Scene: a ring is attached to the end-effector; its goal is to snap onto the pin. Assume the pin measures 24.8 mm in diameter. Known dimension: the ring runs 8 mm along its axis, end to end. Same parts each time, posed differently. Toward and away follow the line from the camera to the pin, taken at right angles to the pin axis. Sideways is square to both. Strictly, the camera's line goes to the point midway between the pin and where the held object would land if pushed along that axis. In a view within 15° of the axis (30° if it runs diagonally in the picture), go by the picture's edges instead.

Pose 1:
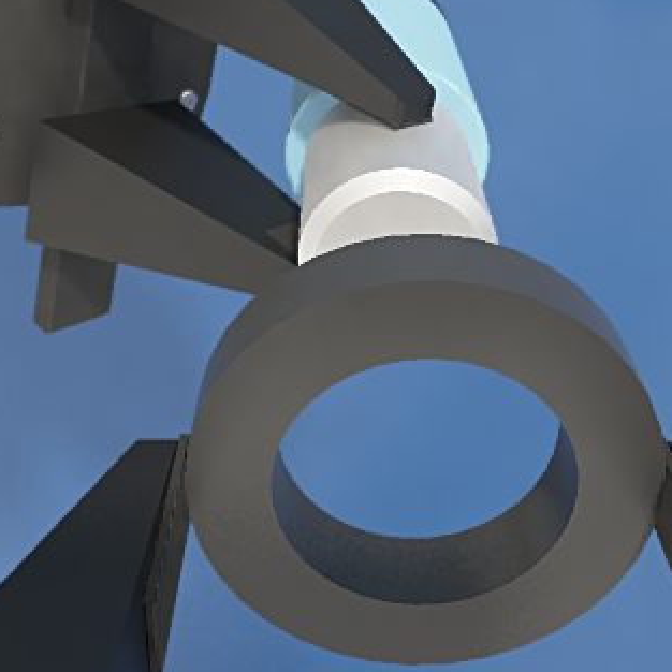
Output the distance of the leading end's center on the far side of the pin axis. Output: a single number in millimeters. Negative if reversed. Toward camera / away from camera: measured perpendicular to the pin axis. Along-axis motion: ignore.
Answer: 0.0
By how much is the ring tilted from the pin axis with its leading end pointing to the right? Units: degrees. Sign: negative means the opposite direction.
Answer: 0.0
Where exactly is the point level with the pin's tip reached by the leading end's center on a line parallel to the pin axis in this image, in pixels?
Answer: (399, 268)
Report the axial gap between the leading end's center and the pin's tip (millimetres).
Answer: 29.0

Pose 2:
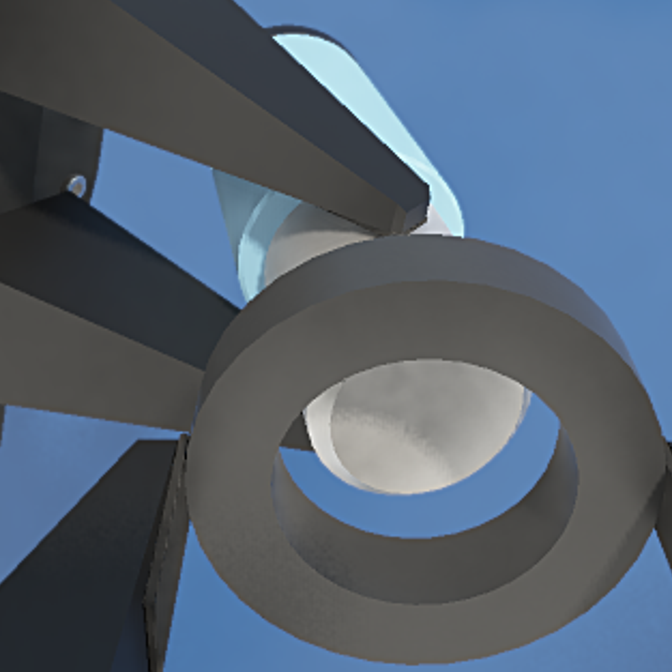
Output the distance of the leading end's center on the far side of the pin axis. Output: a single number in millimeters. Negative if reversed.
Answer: -5.4
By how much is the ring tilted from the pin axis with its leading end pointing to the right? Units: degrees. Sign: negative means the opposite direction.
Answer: 11.7
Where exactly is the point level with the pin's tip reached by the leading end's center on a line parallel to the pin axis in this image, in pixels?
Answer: (396, 381)
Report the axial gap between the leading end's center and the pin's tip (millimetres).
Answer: 7.1

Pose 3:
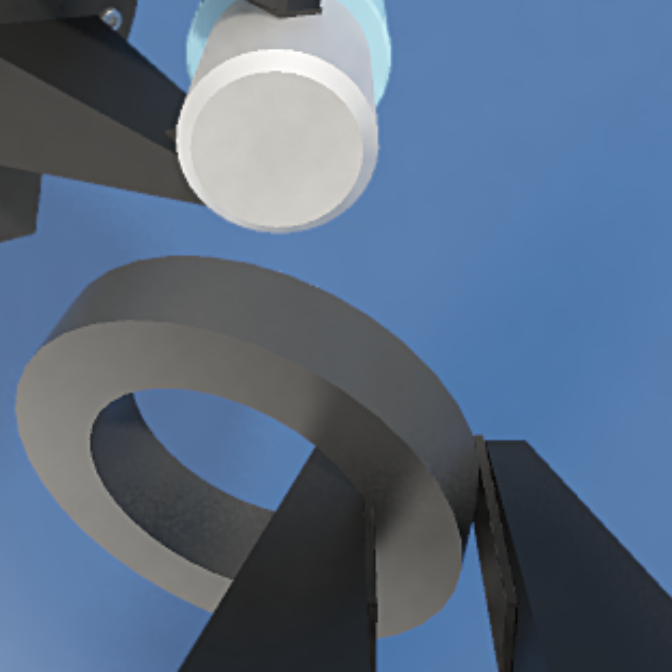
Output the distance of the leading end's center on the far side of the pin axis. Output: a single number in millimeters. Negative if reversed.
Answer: 11.8
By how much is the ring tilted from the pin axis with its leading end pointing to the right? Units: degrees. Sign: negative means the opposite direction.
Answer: 16.2
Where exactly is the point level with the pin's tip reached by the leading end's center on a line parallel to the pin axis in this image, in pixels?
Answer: (279, 237)
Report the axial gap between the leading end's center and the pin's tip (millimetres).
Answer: 34.0

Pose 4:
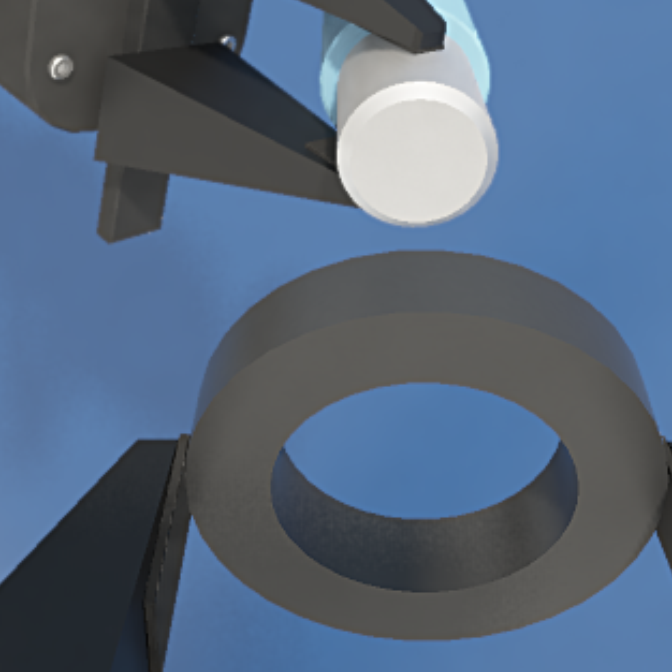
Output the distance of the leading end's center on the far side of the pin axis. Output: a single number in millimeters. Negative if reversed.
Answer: -3.5
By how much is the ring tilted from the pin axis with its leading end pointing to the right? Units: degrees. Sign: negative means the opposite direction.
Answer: 3.0
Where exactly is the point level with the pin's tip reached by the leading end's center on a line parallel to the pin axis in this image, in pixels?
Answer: (388, 145)
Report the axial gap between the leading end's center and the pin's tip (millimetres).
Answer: 61.3

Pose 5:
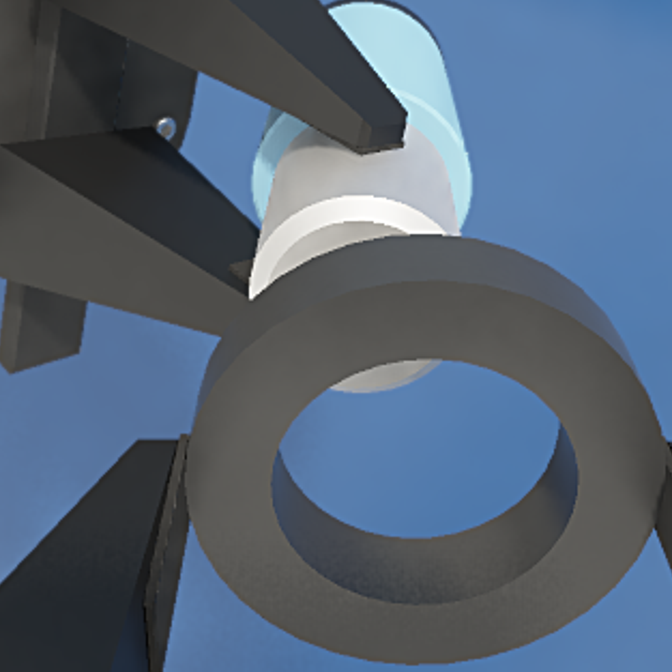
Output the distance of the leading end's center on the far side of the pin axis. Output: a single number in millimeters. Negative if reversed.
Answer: 3.1
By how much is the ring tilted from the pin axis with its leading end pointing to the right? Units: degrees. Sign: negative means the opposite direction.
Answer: -1.6
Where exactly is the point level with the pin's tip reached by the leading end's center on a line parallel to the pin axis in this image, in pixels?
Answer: (410, 330)
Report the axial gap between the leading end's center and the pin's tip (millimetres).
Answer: 17.0

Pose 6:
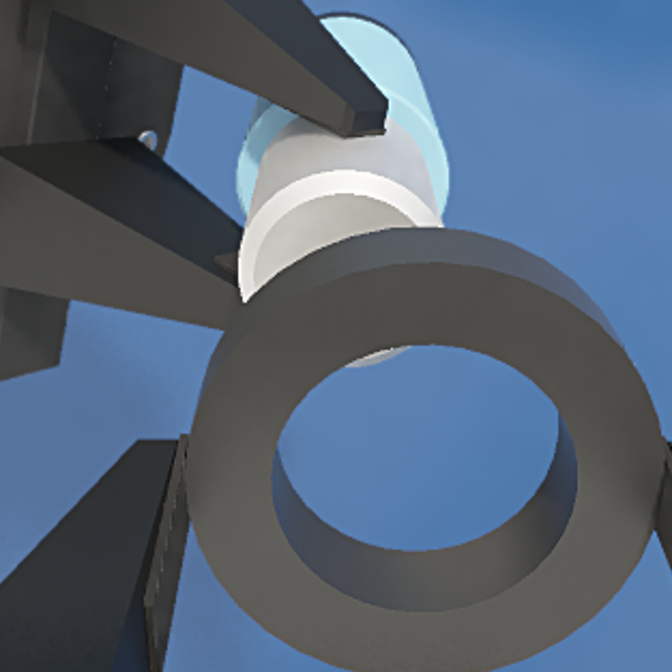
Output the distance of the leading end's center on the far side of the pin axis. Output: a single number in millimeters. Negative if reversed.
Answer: 5.9
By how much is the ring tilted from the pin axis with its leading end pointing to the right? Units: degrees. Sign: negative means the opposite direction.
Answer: 0.0
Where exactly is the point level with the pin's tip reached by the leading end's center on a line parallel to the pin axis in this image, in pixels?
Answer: (402, 322)
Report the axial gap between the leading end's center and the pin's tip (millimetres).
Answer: 21.3

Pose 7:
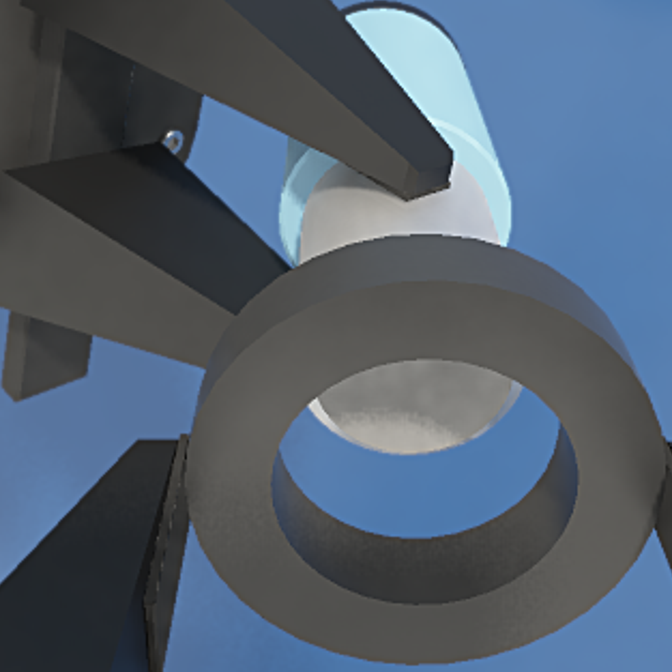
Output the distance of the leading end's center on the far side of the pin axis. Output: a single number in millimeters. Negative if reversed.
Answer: 0.0
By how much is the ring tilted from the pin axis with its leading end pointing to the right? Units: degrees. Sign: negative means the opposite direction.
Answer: 0.0
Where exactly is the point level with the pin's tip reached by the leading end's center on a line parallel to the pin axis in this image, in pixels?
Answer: (410, 370)
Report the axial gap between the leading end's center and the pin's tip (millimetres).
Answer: 8.7

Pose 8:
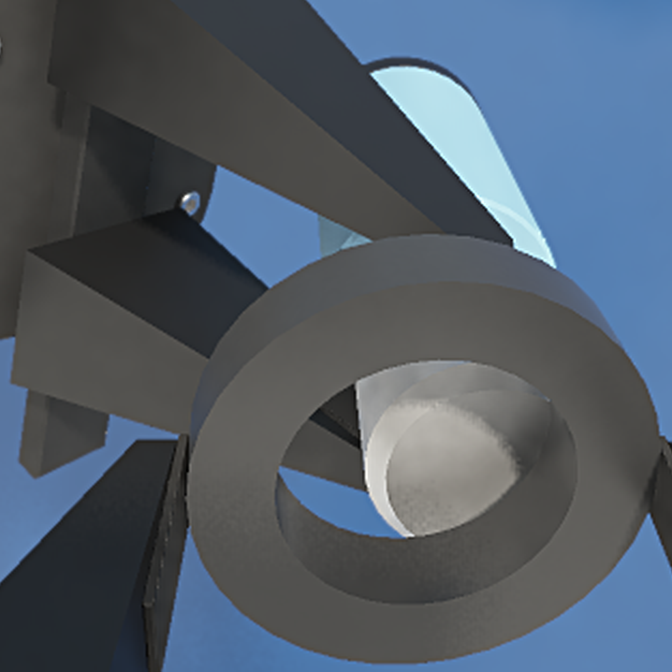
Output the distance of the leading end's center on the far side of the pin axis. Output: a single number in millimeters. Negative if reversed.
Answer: -10.3
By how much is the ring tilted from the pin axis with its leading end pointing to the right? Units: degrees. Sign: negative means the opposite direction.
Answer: -2.8
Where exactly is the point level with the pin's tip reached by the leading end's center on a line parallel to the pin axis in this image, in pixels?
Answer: (408, 406)
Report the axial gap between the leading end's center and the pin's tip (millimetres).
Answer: 3.0
